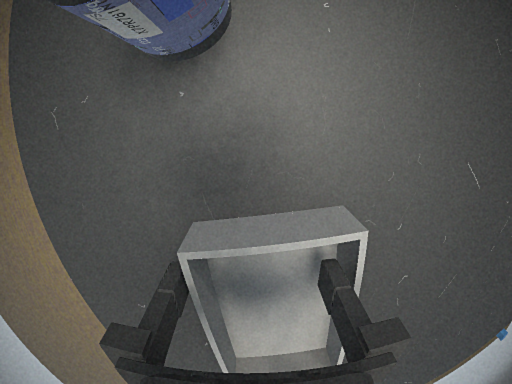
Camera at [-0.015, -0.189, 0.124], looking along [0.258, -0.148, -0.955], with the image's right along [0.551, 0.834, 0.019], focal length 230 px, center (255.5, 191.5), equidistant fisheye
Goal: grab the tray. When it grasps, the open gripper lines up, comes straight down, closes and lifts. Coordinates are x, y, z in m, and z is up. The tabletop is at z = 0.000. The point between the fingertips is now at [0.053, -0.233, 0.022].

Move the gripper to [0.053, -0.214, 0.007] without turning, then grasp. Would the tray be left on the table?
Yes.

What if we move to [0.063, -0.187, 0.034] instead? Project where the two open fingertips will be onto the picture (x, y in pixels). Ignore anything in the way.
[269, 264] and [401, 252]

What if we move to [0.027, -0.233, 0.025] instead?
[156, 243] and [298, 243]

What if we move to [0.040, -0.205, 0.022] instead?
[212, 235] and [353, 230]
